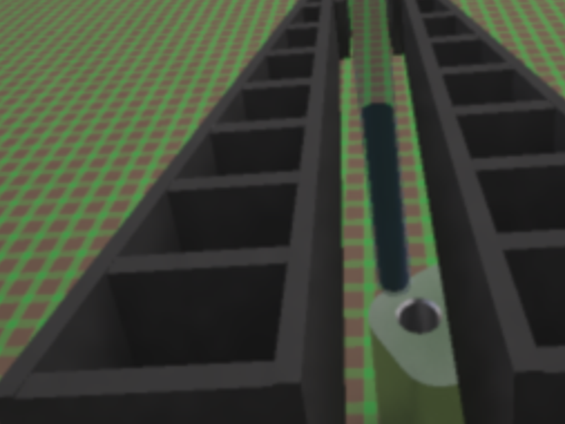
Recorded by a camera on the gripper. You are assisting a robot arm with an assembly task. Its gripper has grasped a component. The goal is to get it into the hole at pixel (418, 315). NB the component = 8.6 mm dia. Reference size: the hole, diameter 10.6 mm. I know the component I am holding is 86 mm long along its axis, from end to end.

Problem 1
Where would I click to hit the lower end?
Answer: [394, 286]
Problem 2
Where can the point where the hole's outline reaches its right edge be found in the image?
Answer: [438, 315]
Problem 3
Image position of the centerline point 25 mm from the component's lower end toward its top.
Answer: [386, 197]
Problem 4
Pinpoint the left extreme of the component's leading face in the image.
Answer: [379, 286]
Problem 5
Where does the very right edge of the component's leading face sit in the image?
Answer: [410, 285]
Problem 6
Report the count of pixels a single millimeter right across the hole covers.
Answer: 3.7
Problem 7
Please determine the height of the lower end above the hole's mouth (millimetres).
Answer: 18.4
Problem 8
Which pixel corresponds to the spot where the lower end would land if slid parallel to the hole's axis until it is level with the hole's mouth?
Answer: [398, 340]
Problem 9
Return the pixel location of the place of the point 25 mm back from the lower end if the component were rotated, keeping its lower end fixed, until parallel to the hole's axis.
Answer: [388, 204]
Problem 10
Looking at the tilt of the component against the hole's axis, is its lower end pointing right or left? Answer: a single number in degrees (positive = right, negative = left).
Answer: 1
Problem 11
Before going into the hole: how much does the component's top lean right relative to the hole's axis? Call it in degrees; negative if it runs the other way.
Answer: -1
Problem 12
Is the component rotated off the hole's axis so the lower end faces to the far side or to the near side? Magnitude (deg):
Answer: 7 degrees to the near side
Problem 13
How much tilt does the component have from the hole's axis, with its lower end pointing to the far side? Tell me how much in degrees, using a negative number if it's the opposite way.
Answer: -7
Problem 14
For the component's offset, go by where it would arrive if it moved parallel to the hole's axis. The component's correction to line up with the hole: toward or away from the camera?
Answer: Away
